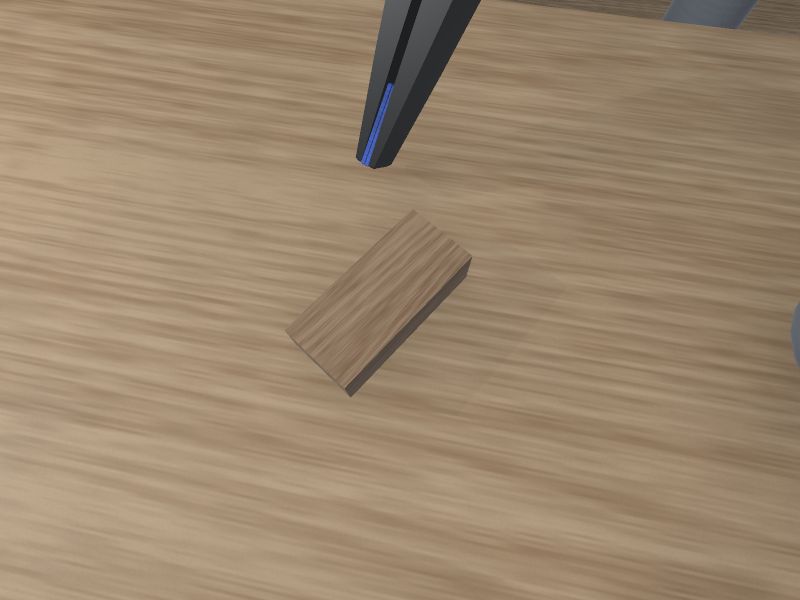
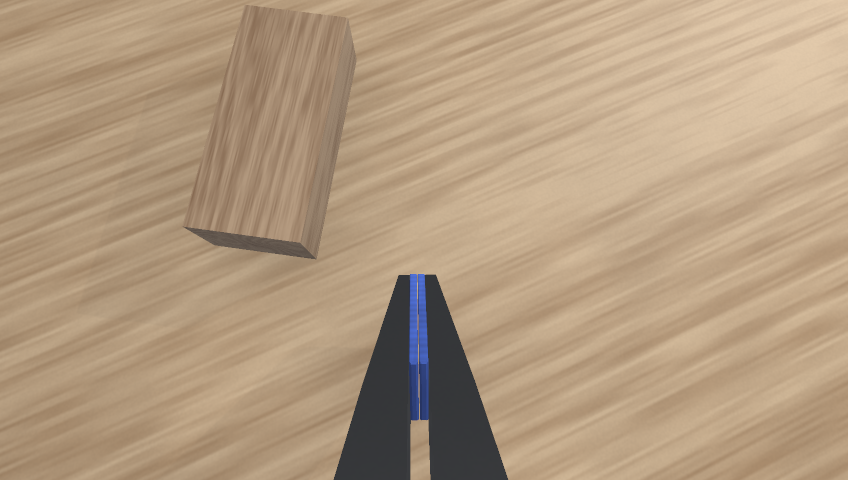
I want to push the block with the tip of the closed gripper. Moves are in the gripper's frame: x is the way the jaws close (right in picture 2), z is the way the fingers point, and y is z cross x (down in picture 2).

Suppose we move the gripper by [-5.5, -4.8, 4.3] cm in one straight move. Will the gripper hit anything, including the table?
Yes.

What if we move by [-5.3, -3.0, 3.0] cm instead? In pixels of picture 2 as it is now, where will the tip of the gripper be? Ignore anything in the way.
[233, 157]
